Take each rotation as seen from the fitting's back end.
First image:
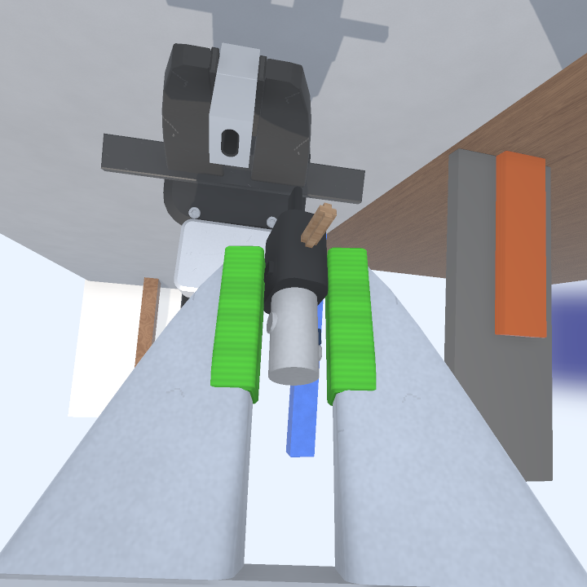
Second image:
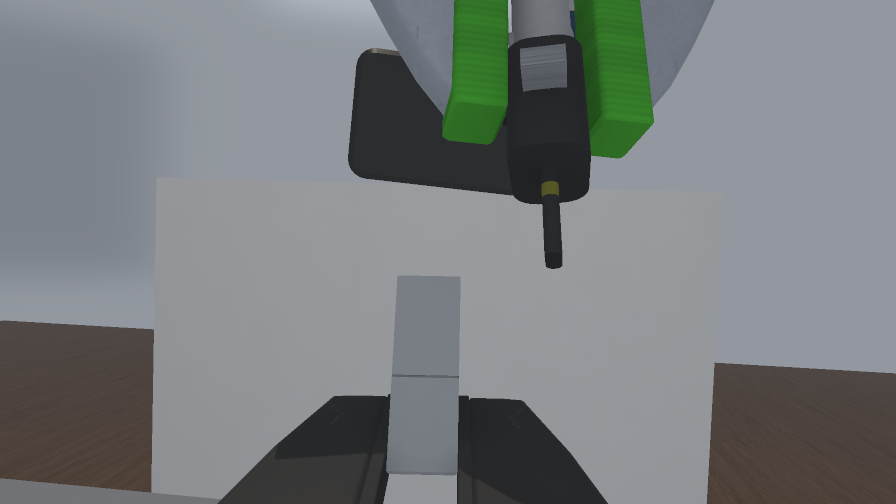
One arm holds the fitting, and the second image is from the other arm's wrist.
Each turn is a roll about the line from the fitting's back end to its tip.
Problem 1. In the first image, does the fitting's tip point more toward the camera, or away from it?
away

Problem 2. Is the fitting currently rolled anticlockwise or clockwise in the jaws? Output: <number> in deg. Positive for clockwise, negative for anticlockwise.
20

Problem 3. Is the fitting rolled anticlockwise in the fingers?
no
